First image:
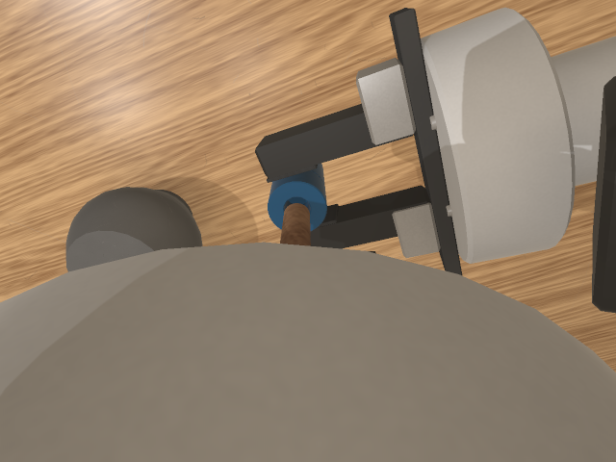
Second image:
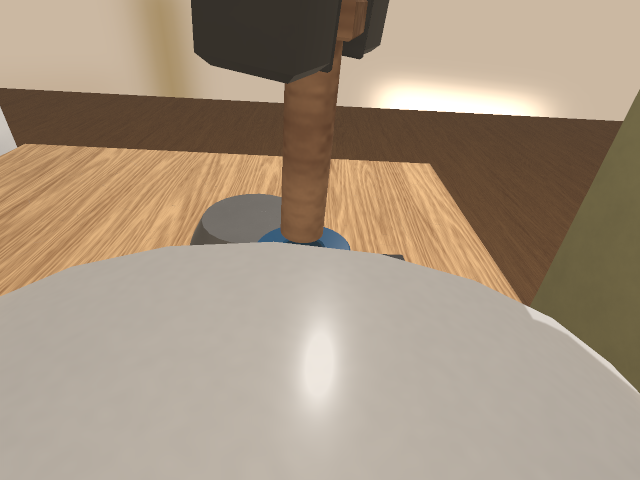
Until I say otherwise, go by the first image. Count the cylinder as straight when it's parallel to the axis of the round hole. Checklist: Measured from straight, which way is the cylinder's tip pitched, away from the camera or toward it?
The tip is pitched 5° away from the camera.
